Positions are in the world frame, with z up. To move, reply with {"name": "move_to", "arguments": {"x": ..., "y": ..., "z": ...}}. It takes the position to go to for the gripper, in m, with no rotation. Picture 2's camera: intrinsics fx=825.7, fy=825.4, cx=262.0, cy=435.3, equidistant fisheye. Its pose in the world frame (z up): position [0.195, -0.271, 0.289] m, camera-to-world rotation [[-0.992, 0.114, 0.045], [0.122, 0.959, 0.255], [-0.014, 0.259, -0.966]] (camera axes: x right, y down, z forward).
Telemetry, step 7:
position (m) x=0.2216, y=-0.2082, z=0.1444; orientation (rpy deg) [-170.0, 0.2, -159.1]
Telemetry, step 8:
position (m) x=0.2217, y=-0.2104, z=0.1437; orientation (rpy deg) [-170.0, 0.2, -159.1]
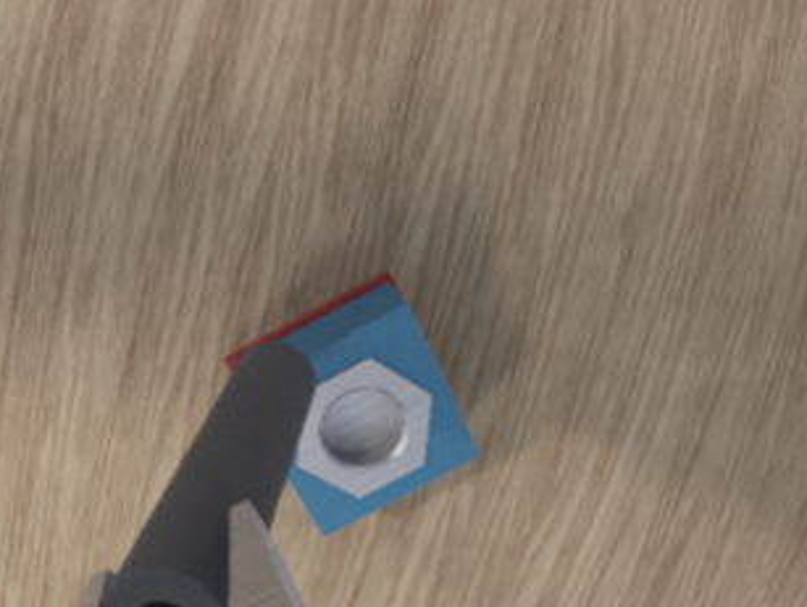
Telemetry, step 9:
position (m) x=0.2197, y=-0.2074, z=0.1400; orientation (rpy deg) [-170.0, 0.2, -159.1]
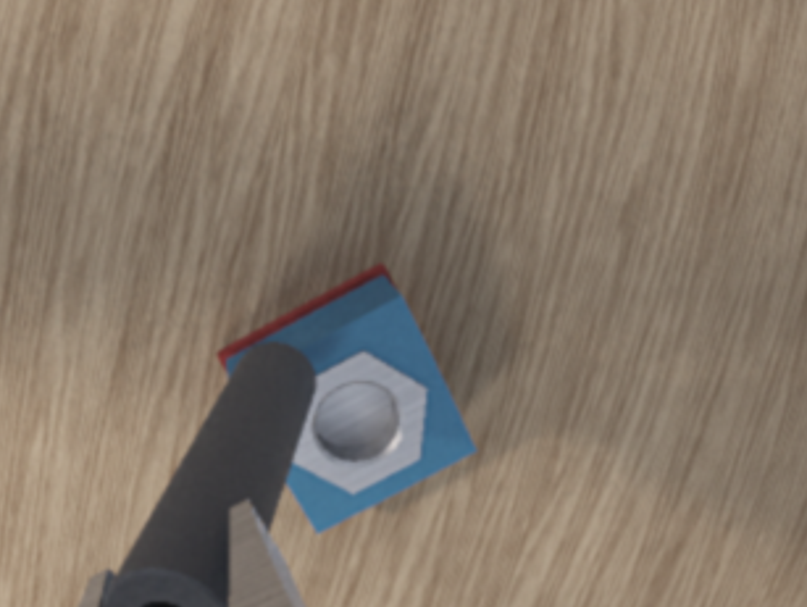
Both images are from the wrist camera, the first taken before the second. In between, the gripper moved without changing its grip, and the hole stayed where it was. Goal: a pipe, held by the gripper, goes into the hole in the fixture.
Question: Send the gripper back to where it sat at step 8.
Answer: {"name": "move_to", "arguments": {"x": 0.2217, "y": -0.2104, "z": 0.1437}}
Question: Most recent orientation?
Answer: [-170.0, 0.2, -159.1]
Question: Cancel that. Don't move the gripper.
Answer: {"name": "move_to", "arguments": {"x": 0.2197, "y": -0.2074, "z": 0.1400}}
